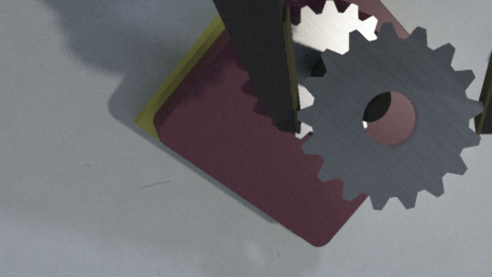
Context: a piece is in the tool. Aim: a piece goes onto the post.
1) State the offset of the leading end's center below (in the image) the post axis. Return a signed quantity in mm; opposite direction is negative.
0.2

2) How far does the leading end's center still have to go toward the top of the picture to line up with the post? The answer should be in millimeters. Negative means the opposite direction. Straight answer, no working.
0.2

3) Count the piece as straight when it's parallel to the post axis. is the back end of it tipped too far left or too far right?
left

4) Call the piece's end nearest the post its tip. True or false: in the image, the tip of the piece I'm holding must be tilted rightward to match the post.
False

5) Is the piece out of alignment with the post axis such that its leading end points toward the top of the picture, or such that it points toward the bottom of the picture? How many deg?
Down, 14 degrees

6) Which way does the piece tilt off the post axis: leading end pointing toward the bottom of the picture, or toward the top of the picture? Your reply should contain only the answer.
Down

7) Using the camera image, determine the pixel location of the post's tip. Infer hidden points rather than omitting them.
x=373, y=102

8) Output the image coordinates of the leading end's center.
x=388, y=117

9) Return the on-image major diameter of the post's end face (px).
37 px

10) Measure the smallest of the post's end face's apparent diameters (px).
32 px

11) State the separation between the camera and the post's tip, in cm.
18.9 cm

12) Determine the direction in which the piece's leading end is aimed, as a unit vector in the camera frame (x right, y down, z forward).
[-0.02, -0.23, 0.97]

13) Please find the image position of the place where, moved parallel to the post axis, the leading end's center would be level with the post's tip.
x=367, y=103

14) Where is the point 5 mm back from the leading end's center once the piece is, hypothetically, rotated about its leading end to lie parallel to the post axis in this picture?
x=396, y=122
